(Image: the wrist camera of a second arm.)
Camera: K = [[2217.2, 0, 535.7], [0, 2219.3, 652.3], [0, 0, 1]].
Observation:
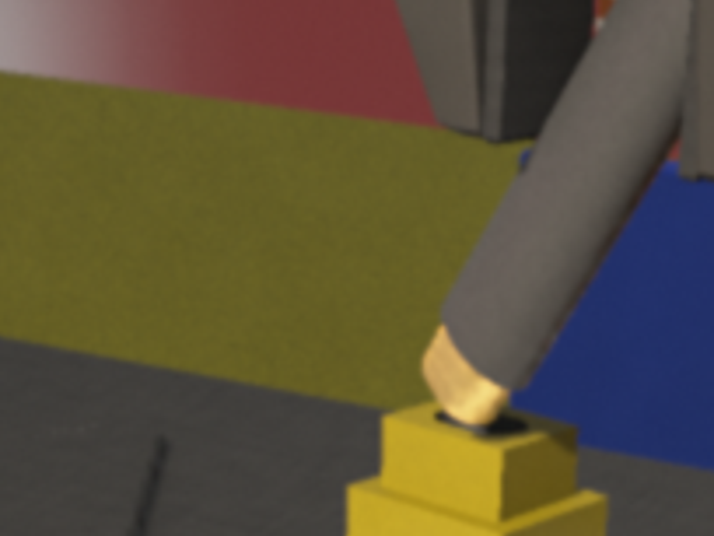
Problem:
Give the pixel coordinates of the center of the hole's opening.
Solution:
(481, 421)

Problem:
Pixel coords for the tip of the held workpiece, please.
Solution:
(457, 390)

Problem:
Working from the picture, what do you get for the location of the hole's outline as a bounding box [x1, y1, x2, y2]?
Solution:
[434, 407, 528, 434]

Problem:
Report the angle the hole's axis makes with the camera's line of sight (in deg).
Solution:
73.5

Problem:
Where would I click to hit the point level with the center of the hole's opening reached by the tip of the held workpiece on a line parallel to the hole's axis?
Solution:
(455, 439)

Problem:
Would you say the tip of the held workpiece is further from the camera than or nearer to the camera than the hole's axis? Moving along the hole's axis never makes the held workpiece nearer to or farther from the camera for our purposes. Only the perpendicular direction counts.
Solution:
nearer

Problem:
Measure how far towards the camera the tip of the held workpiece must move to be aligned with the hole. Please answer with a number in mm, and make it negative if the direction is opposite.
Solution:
-5.5

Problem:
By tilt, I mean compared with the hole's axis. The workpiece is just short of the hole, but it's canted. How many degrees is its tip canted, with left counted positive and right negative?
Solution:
+23.5°

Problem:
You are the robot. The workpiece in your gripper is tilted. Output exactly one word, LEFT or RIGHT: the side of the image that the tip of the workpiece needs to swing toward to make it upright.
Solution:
RIGHT

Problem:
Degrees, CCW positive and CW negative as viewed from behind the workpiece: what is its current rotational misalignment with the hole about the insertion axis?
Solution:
-16.8°

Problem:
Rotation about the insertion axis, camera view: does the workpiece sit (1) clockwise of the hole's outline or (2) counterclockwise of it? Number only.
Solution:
1

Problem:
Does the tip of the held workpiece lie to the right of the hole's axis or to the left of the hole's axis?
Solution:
left

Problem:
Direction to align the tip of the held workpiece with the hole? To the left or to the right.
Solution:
right

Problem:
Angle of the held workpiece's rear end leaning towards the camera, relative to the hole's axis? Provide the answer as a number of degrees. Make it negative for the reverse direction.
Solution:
21.6

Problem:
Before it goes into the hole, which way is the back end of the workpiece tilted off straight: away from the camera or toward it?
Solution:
The back end is tilted 21.6° toward the camera.

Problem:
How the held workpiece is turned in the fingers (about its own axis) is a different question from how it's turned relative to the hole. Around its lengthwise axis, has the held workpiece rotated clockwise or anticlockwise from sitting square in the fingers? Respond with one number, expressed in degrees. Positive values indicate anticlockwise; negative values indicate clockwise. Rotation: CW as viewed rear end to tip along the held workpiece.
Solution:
-16.9

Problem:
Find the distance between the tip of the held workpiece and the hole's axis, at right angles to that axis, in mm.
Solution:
5.8
